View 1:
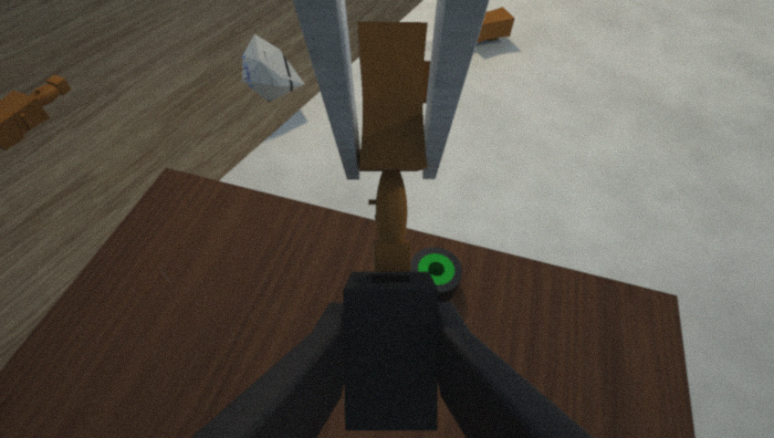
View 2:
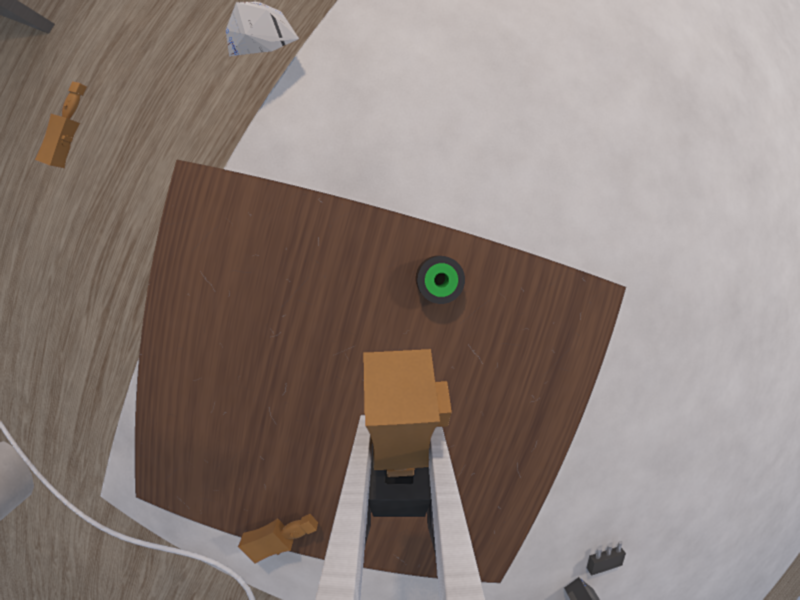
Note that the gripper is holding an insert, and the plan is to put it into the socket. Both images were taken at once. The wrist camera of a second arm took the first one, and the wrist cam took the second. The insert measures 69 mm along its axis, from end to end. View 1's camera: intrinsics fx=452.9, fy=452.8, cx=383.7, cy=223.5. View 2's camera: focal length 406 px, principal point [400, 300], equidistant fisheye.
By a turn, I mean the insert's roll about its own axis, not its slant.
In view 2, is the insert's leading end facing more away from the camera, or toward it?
away
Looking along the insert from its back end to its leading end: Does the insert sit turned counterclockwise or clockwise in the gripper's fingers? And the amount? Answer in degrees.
4° counterclockwise
